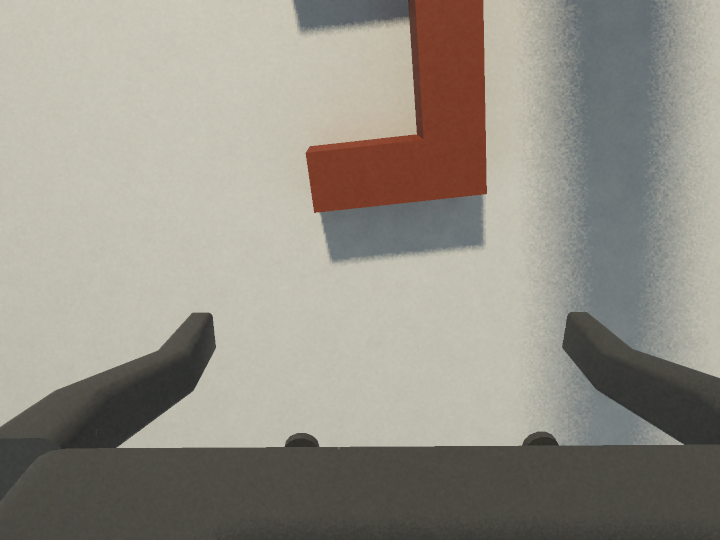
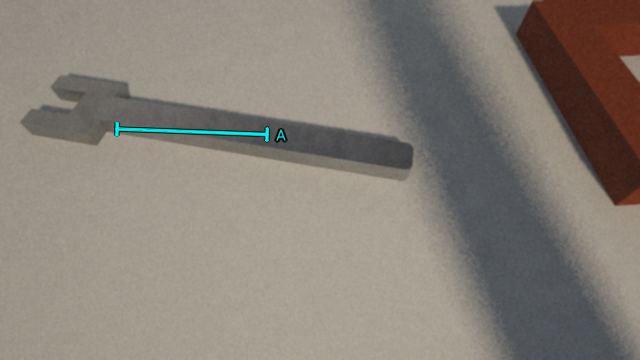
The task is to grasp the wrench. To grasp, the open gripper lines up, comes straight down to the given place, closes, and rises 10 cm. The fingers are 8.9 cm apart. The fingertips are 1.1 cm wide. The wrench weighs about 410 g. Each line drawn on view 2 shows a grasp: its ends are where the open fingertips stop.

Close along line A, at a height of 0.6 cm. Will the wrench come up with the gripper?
No
